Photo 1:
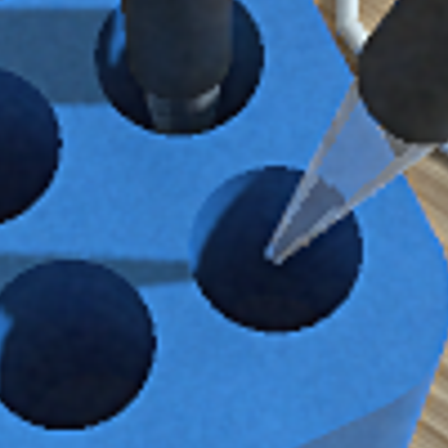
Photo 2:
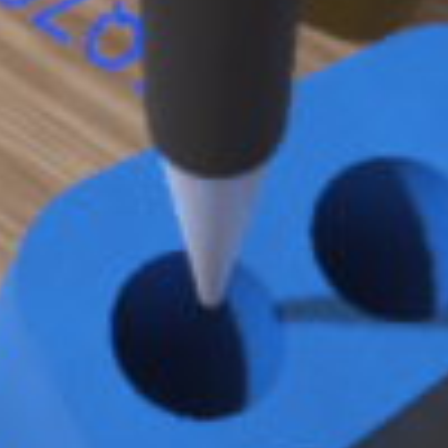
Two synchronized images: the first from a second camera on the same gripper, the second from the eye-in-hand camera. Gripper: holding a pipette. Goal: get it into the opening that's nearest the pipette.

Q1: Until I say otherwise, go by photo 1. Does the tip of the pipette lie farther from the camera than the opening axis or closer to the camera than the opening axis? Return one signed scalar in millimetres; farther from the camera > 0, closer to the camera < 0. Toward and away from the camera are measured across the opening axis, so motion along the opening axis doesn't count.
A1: -2.1
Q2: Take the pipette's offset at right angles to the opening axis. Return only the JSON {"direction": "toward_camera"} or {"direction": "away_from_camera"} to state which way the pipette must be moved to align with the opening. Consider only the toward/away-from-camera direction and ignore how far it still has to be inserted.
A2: {"direction": "away_from_camera"}
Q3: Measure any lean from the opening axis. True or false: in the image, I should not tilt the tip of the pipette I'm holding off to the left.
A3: True
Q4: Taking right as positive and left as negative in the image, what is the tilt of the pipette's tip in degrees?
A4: -12°
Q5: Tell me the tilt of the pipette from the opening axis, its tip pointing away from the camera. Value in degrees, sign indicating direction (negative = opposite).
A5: 0
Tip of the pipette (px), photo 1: [275, 253]
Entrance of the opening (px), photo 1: [275, 248]
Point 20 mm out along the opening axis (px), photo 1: [279, 186]
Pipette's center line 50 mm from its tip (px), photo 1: [423, 78]
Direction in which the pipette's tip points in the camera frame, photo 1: [-0.20, 0.30, 0.93]
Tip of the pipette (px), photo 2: [210, 296]
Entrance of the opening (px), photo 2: [198, 333]
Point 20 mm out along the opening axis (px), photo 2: [246, 276]
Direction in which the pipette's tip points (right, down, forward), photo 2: [0.20, 0.32, 0.92]
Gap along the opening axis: 5.8 mm
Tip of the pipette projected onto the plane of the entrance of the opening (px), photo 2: [197, 312]
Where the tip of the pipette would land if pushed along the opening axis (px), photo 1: [274, 269]
